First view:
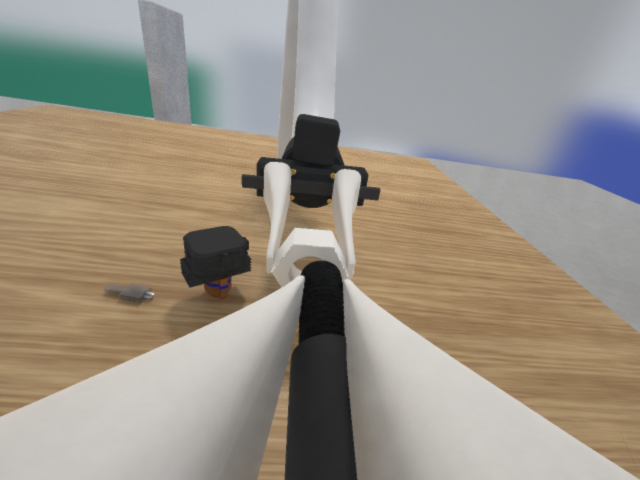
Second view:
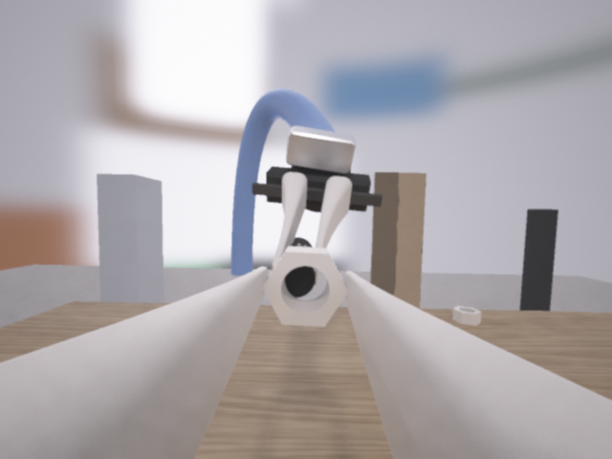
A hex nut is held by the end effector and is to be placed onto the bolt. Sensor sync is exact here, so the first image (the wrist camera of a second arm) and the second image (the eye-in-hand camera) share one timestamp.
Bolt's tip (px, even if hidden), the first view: x=320, y=276
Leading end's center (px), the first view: x=310, y=275
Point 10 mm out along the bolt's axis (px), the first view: x=319, y=264
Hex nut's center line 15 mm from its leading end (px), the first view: x=310, y=258
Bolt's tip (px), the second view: x=295, y=279
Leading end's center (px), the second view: x=305, y=279
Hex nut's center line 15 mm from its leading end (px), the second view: x=305, y=288
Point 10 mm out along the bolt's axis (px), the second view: x=295, y=284
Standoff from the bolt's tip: 0.7 mm
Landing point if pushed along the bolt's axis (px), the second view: x=305, y=279
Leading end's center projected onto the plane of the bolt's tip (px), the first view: x=310, y=275

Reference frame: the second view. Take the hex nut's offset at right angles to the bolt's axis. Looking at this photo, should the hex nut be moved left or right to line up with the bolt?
It should be moved left.
